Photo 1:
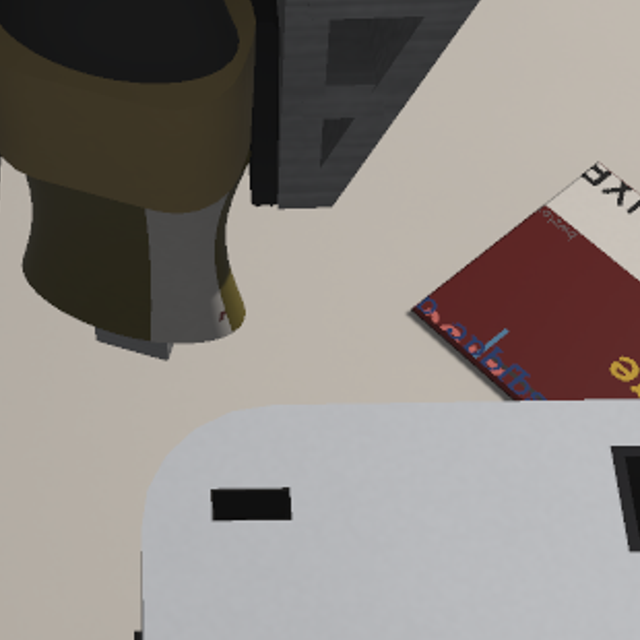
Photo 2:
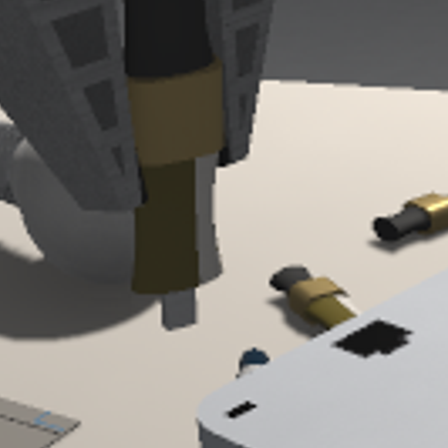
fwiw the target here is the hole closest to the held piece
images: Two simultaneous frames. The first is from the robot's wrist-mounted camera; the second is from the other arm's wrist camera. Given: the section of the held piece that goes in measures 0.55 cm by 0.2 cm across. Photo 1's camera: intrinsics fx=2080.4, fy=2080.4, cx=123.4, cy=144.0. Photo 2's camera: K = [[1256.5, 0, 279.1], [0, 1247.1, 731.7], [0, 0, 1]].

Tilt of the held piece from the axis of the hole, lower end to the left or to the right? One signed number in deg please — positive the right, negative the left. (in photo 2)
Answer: -3
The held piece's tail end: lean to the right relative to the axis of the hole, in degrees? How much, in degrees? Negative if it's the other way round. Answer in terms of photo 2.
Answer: 3
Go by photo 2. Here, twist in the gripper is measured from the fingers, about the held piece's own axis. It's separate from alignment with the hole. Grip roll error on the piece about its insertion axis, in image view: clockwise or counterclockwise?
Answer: clockwise
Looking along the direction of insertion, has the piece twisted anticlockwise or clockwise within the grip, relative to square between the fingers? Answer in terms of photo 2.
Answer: clockwise
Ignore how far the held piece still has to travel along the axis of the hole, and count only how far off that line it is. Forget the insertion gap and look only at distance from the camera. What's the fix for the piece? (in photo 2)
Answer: Move it away from the camera.
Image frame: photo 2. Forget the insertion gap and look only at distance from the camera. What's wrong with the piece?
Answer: Too close to the camera.
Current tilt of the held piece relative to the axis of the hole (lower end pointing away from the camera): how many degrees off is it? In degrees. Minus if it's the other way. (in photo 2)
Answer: 6
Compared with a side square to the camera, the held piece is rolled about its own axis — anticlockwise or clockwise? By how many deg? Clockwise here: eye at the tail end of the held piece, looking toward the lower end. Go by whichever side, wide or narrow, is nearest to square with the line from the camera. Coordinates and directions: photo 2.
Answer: Hard to tell from this view: somewhere between 15° clockwise and 33° anticlockwise. I'd look again from closer, or from another side.
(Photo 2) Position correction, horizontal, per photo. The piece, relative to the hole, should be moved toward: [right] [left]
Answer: Right
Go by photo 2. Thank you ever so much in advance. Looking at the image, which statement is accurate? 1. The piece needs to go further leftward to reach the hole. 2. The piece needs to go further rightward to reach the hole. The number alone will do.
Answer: 2
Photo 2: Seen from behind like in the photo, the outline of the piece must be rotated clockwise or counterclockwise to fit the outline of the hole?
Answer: counterclockwise
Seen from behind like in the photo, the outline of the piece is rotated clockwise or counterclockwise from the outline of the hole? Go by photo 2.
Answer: clockwise
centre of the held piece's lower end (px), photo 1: (136, 339)
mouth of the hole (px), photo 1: (251, 504)
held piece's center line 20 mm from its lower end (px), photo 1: (126, 206)
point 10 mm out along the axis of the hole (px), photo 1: (256, 440)
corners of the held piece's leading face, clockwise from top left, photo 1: (105, 317), (176, 337), (168, 362), (96, 341)
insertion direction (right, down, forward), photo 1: [0.01, 0.61, 0.79]
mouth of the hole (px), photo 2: (240, 410)
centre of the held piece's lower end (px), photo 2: (179, 325)
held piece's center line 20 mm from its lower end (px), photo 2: (174, 210)
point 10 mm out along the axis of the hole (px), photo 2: (236, 358)
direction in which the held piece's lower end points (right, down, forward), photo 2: [-0.02, 0.65, 0.76]
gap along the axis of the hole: 18 mm
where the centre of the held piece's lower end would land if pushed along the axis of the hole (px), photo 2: (190, 422)
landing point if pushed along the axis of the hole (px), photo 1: (137, 463)
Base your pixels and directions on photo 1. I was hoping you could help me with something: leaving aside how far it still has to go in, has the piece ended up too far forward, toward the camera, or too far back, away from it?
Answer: back
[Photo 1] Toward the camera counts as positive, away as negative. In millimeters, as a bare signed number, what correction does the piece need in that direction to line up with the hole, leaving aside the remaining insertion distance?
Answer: 3
